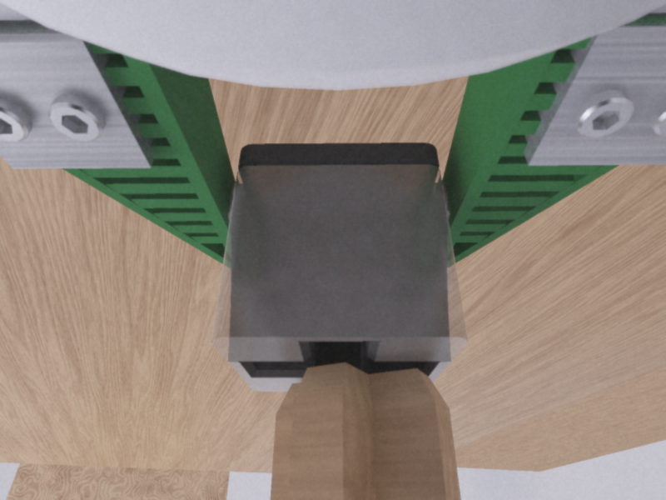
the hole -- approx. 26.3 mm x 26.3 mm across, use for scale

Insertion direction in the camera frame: [0.00, -0.86, 0.50]
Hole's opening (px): (339, 370)
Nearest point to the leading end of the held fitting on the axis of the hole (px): (339, 374)
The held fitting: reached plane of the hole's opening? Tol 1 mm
Yes
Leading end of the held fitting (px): (358, 380)
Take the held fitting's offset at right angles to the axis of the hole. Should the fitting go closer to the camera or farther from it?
Closer
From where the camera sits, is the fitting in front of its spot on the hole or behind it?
behind
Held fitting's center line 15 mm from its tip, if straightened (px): (361, 490)
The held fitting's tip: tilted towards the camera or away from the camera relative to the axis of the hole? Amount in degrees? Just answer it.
0.0°
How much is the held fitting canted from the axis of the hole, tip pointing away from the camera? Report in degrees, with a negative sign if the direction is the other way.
0.0
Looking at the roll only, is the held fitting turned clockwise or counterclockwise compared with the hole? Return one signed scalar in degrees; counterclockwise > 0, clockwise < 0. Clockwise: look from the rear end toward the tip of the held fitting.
+27.4
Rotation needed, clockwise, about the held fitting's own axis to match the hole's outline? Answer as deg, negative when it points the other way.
+27.4
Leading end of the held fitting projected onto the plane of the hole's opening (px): (358, 376)
